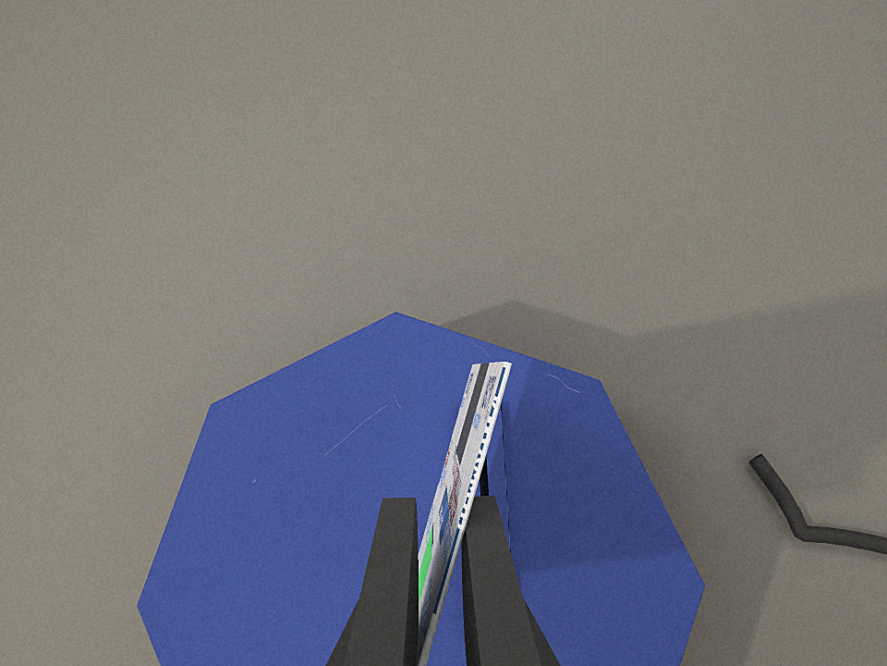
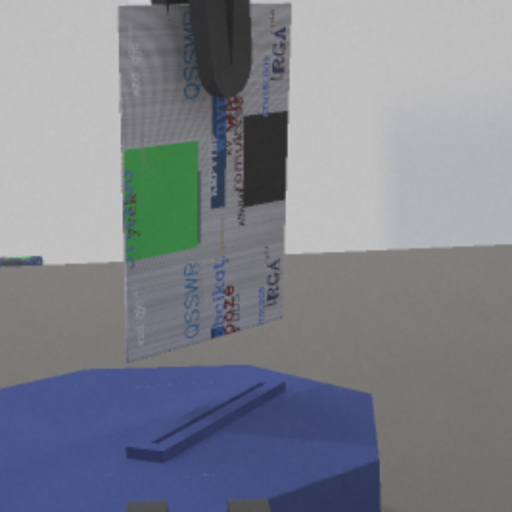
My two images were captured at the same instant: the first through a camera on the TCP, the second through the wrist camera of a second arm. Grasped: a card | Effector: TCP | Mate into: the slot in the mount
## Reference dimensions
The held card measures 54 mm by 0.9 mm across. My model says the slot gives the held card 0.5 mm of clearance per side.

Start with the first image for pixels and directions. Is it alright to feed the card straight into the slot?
Not yet. Swing the card's back end 8° left and 5° up in the image, pivoting on its leading end. Twist it 20° counterclockwise, as seen from its back end. Move the card 9.1 mm right and 13.8 mm down in the image. Then push it straight in.
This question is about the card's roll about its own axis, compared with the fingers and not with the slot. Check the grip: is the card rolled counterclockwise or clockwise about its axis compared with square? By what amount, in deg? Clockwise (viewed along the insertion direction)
Clockwise, 17°
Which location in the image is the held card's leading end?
[440, 484]
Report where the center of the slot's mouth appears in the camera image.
[487, 541]
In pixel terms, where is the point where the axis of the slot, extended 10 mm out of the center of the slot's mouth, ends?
[484, 546]
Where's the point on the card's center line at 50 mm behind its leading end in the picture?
[441, 528]
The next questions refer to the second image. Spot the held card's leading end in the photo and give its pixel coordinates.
[209, 339]
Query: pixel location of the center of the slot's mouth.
[213, 410]
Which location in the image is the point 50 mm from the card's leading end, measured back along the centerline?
[210, 153]
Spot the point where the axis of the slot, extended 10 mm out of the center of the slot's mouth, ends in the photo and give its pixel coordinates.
[210, 372]
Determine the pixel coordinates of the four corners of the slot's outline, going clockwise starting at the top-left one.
[151, 442], [258, 383], [265, 383], [158, 443]
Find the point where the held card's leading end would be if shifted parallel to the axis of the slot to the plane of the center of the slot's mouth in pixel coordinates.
[212, 393]
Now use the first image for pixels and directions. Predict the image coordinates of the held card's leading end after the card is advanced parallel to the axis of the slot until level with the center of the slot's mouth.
[448, 480]
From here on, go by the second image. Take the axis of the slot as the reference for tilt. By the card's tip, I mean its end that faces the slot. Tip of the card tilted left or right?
Left
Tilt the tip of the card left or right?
Right
